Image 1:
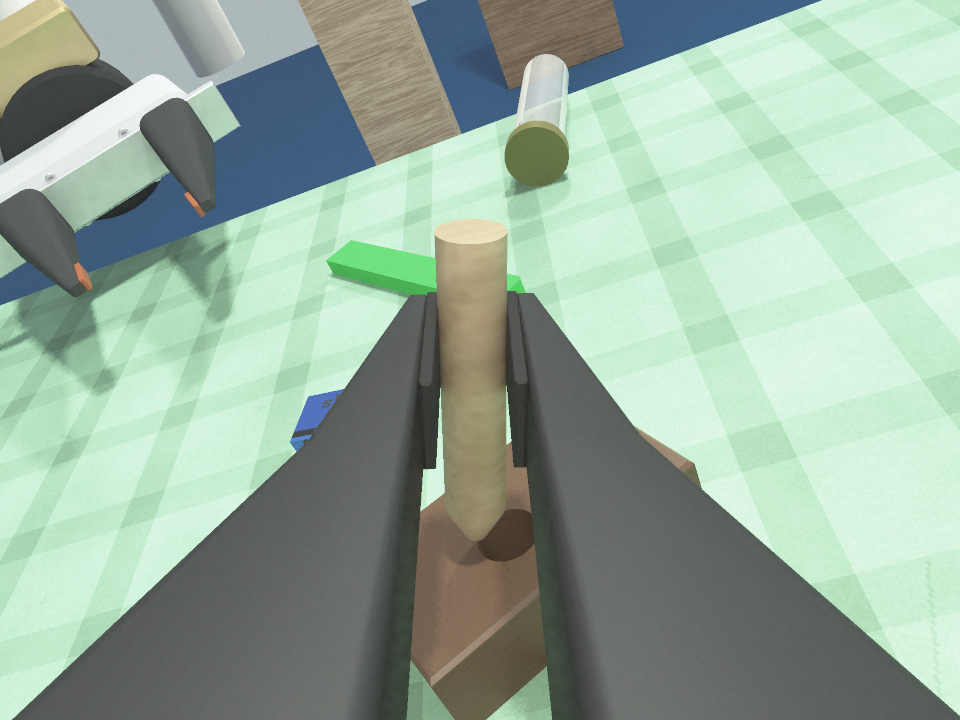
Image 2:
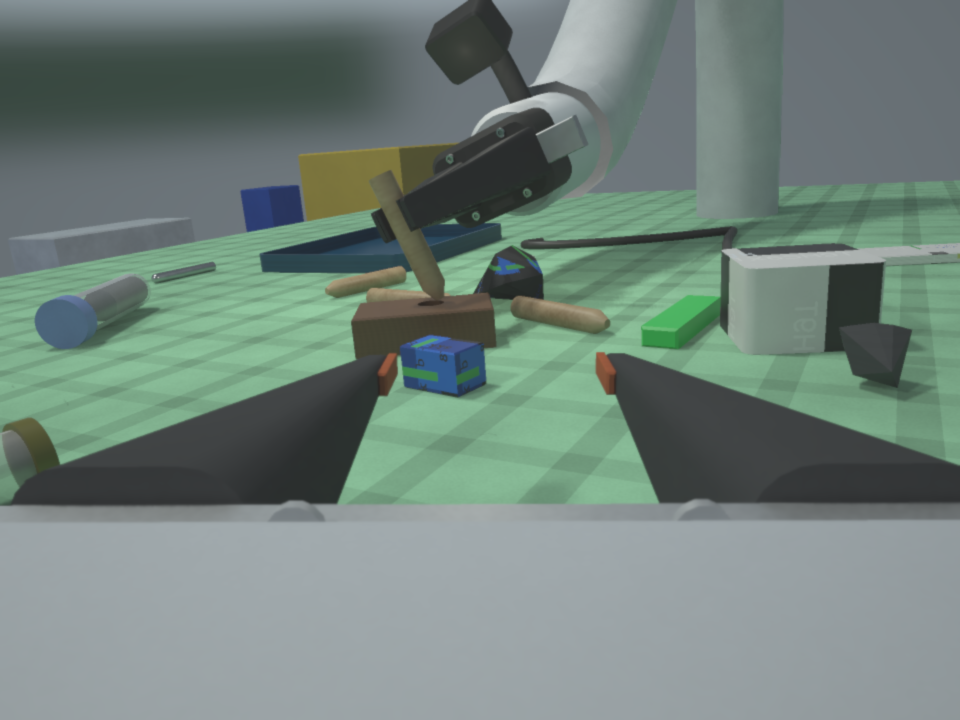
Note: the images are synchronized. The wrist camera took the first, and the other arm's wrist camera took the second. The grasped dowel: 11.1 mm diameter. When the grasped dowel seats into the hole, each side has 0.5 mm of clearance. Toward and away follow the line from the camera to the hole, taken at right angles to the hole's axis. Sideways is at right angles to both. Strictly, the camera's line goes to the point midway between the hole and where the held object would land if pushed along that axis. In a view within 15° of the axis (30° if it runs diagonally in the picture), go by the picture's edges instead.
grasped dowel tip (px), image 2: [440, 298]
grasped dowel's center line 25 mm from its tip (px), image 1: [474, 420]
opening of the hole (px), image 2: [430, 303]
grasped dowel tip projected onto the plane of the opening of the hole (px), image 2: [440, 303]
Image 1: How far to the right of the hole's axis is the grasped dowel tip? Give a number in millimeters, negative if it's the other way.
-5.1
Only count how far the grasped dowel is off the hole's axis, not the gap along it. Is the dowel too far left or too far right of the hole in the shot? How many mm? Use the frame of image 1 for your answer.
Left, 5.1 mm
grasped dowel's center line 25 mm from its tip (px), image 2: [415, 247]
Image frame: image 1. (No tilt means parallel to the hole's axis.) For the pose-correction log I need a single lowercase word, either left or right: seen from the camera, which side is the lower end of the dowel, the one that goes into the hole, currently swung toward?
left
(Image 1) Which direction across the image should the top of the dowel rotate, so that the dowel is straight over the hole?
Left
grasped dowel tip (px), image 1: [476, 533]
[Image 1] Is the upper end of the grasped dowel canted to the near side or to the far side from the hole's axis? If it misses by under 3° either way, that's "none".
none
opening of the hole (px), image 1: [507, 534]
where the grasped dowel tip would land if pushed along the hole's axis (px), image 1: [480, 541]
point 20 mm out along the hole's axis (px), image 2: [426, 259]
